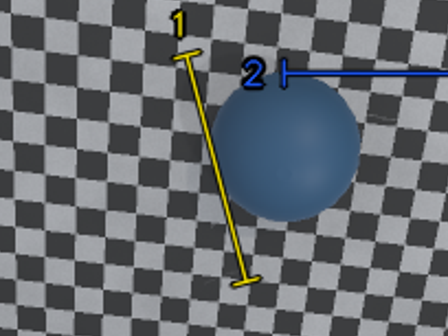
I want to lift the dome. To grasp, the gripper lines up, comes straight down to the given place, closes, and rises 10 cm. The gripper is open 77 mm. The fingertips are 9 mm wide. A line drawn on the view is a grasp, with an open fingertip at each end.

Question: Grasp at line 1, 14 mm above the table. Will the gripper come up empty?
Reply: Yes.
